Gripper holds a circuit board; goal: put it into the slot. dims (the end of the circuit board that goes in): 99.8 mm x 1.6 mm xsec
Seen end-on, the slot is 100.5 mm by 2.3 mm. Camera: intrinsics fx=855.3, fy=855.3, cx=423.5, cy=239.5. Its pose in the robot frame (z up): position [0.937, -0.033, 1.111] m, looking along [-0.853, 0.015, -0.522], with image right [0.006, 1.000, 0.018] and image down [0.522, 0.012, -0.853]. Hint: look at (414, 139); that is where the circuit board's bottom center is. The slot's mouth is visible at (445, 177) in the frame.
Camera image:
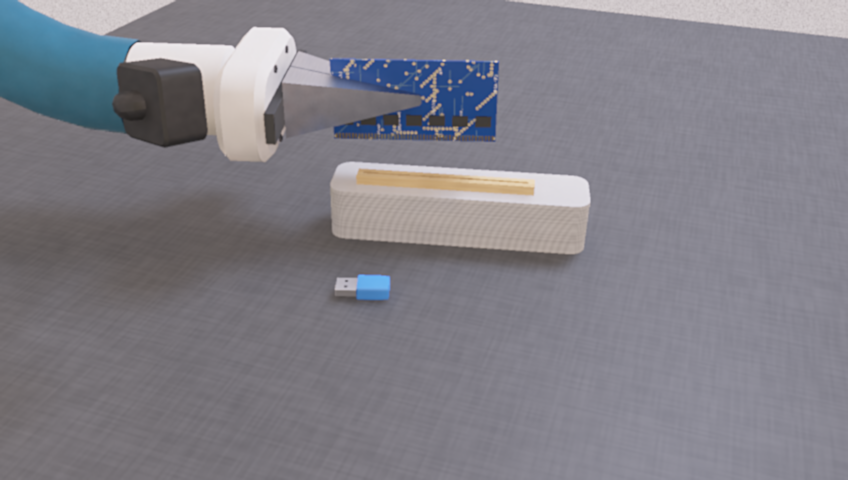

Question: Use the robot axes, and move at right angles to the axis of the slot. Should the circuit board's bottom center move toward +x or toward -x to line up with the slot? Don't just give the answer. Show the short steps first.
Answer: Move to the right ≈ 19.5 mm, along [0.02, 1.00, 0.00]
Move further from the camera ≈ -19.9 mm, along [-1.00, 0.02, 0.00]
x: 19.5 × 0.02 + -19.9 × -1.0 = 20.3 mm
Final answer: +x
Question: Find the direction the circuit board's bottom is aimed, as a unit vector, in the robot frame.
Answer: [0.00, 0.02, -1.00]
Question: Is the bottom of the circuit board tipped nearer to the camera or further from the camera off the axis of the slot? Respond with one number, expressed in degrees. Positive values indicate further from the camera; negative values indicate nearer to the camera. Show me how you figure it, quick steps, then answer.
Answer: If it were straight, the circuit board would be seen about 65° from end-on
It's seen about 65° from end-on
Its tail end leans 65 - 65 = 0°
Final answer: 0
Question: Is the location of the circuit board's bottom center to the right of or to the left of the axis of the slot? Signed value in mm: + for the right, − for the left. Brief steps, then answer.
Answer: Bottom at (414, 139), slot at (445, 177)
Gap along the axis ≈ 15.3 mm
Pushed straight in, it lands at (414, 162)
Its miss has a component of 31.6 px to the left
Scale that way ≈ 1.62 px/mm
Offset = 31.6 / 1.62 = 19.5 mm
Final answer: -19.5
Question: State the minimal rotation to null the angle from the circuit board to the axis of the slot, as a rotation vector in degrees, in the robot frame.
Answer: [-1, 0, 0]
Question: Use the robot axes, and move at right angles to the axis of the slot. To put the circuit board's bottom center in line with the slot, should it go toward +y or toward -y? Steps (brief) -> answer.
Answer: Move to the right ≈ 19.5 mm, along [0.02, 1.00, 0.00]
Move further from the camera ≈ -19.9 mm, along [-1.00, 0.02, 0.00]
y: 19.5 × 1.0 + -19.9 × 0.02 = 19.1 mm
Final answer: +y
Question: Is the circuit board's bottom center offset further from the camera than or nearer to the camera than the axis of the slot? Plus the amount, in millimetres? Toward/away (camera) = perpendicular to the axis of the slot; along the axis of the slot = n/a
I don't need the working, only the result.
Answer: 19.9 mm further
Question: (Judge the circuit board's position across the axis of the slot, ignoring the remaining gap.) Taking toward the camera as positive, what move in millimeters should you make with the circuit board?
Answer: 19.9 mm
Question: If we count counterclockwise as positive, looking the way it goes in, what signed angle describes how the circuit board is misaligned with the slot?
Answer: 3°
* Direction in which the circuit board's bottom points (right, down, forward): [0.00, 0.85, 0.52]
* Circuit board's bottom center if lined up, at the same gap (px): (446, 154)
